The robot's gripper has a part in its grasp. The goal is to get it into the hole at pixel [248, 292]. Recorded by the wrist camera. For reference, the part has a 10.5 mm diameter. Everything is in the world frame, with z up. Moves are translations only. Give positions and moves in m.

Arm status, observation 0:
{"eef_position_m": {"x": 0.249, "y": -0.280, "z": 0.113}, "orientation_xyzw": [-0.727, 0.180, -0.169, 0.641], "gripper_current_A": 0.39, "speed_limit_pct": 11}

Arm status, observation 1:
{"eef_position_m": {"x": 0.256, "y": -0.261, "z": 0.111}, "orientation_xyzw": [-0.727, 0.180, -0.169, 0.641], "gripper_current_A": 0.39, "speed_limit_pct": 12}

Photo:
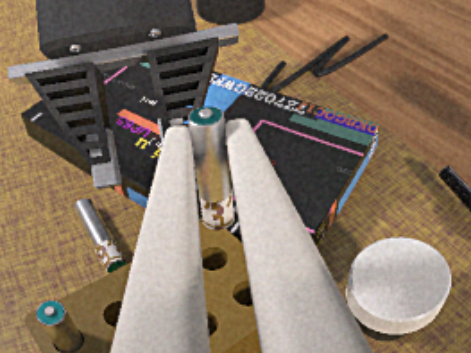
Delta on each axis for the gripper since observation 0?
{"x": 0.007, "y": 0.019, "z": -0.002}
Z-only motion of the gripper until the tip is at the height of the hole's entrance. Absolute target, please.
{"x": 0.256, "y": -0.261, "z": 0.071}
